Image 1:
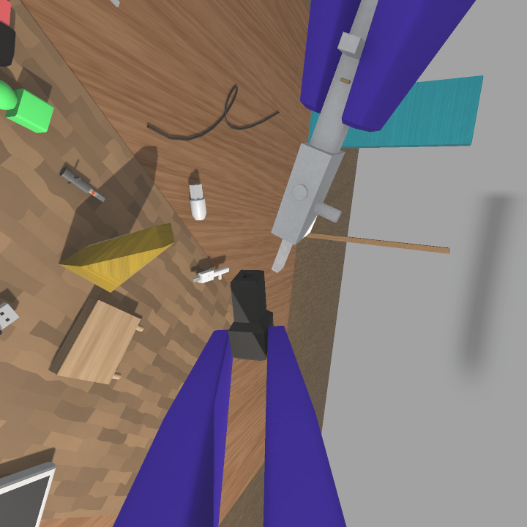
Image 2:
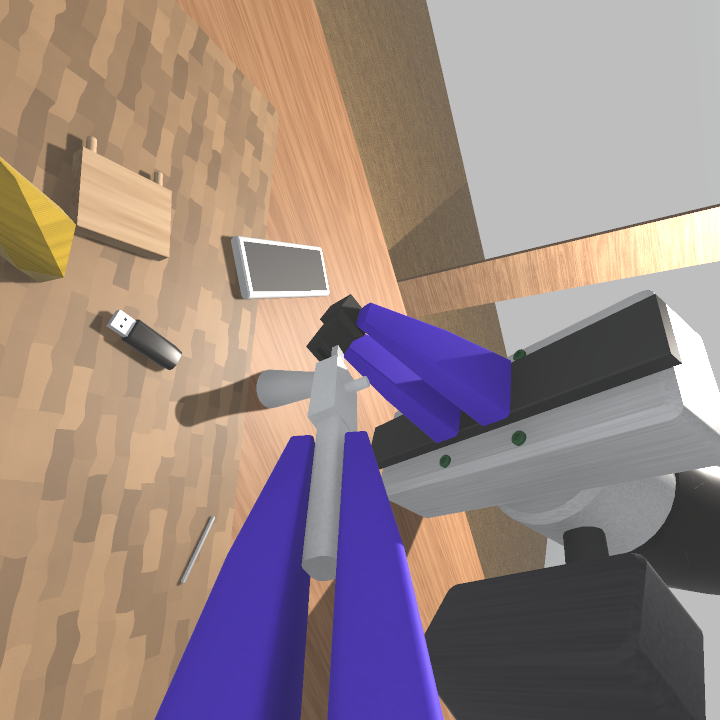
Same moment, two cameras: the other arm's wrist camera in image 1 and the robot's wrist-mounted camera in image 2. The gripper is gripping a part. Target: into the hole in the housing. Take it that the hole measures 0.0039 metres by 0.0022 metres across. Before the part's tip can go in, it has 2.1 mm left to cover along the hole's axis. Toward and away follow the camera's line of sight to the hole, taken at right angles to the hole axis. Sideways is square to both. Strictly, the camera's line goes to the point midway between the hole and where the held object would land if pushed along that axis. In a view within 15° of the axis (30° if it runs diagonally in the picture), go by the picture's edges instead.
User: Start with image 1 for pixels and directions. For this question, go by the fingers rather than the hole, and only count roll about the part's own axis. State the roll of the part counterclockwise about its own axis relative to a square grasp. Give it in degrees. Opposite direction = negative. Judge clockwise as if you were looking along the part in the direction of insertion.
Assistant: 21
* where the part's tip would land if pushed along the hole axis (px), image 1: [277, 276]
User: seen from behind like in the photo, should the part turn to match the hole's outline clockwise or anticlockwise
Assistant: anticlockwise
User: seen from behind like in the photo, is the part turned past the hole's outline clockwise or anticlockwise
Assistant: clockwise
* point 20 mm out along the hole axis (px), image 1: [241, 200]
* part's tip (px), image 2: [338, 350]
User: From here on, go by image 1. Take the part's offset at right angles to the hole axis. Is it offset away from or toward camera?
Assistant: Toward
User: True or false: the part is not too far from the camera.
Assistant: True
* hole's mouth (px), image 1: [247, 275]
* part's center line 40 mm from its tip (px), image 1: [341, 104]
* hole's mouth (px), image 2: [322, 354]
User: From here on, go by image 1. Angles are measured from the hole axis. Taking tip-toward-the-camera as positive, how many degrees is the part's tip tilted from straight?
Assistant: -14 degrees
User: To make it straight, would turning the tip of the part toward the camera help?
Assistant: Yes
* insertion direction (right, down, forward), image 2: [0.38, -0.62, 0.68]
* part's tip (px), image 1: [277, 268]
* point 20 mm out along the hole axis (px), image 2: [288, 400]
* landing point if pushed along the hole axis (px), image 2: [341, 346]
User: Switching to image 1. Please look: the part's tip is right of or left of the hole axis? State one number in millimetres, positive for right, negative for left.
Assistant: 8
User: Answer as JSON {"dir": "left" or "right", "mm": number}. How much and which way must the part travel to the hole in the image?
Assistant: {"dir": "left", "mm": 8}
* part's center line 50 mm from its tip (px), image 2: [328, 498]
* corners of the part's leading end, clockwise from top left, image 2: [332, 347], [338, 344], [344, 354], [338, 357]
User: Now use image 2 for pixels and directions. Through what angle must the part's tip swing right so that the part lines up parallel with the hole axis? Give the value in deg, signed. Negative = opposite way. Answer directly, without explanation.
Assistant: 16
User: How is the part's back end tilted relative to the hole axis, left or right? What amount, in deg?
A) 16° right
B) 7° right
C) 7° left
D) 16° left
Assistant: A
